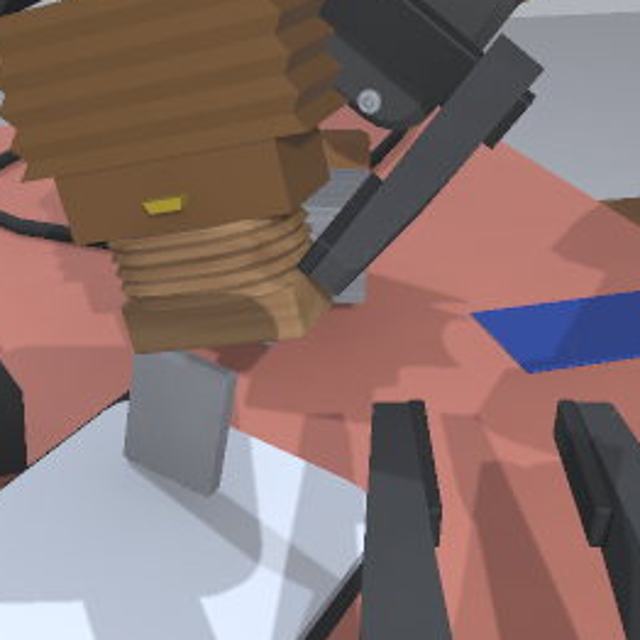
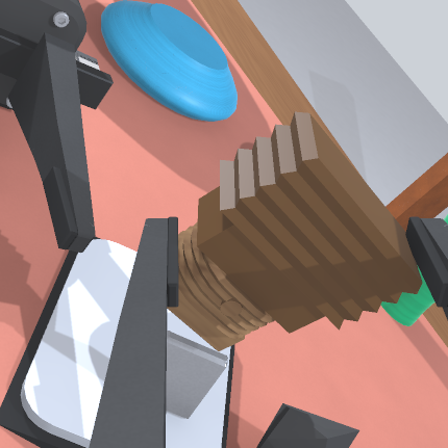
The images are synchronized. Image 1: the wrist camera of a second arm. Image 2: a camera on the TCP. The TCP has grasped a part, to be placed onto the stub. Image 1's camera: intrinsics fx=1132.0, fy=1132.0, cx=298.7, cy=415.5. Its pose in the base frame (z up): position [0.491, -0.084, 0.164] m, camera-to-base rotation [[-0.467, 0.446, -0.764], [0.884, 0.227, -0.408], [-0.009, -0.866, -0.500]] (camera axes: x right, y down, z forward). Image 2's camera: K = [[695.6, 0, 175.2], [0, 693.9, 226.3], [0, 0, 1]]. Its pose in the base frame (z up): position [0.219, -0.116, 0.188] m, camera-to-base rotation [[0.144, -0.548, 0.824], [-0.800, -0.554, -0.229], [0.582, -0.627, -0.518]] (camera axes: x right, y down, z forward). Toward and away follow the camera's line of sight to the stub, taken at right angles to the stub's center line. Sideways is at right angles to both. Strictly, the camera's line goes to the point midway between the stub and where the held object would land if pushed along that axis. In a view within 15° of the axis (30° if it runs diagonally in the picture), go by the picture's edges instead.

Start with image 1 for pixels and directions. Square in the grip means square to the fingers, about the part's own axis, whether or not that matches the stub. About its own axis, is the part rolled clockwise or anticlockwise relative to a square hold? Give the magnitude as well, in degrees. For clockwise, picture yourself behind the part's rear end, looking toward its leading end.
4 deg clockwise
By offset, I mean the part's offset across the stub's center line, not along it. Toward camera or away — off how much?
6.3 mm toward the camera.
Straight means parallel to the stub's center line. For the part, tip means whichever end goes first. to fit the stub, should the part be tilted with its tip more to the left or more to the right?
left
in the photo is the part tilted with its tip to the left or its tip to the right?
right
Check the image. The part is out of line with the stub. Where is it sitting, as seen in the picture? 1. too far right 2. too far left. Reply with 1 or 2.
1
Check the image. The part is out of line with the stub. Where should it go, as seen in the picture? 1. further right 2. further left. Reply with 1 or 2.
2
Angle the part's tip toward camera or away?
away
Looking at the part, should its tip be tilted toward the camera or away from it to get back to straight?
away
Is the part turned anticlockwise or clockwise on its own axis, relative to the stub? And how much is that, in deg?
7 deg anticlockwise
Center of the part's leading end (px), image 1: (234, 328)
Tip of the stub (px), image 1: (186, 354)
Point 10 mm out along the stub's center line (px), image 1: (193, 302)
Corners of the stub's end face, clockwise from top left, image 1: (139, 339), (148, 332), (234, 370), (226, 377)
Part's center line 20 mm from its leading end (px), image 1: (200, 205)
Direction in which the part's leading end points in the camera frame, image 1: [0.23, 0.89, 0.38]
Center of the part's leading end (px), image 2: (183, 300)
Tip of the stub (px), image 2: (197, 346)
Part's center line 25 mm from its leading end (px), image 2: (265, 255)
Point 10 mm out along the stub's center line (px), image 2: (214, 321)
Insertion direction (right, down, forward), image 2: [-0.41, 0.72, 0.56]
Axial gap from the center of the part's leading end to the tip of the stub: 10.2 mm
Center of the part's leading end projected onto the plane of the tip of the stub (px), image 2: (167, 326)
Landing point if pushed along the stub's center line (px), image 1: (226, 381)
